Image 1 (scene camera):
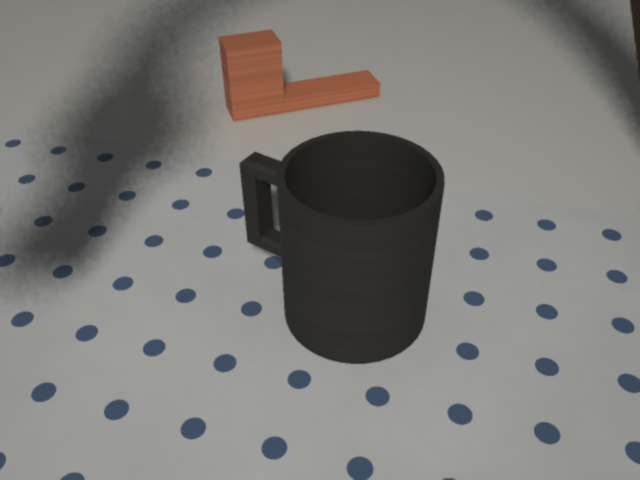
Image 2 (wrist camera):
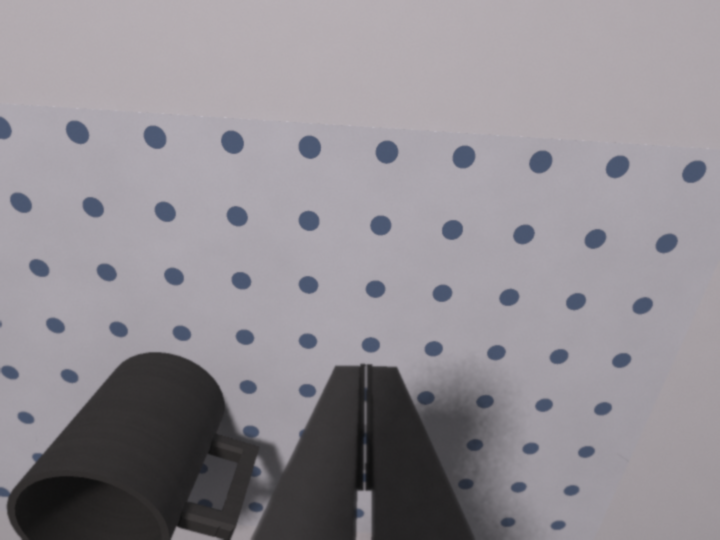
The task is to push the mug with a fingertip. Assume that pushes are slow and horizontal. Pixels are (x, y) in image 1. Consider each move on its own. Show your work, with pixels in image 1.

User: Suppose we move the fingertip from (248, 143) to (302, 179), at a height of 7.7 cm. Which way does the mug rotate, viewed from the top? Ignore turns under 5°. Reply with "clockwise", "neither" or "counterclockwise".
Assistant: Center of mass: (345, 251)
Looking along the push, its line passes 1.4 cm right of the center of mass.
Pushing on the right turns it counterclockwise.
Answer: counterclockwise

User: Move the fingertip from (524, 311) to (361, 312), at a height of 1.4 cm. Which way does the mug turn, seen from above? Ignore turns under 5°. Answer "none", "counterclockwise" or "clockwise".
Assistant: Center of mass: (345, 251)
Looking along the push, its line passes 1.9 cm left of the center of mass.
Pushing on the left turns it clockwise.
Answer: clockwise

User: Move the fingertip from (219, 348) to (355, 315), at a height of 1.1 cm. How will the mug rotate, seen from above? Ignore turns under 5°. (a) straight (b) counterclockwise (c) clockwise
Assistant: Center of mass: (345, 251)
Looking along the push, its line passes 2.0 cm right of the center of mass.
Pushing on the right turns it counterclockwise.
Answer: b
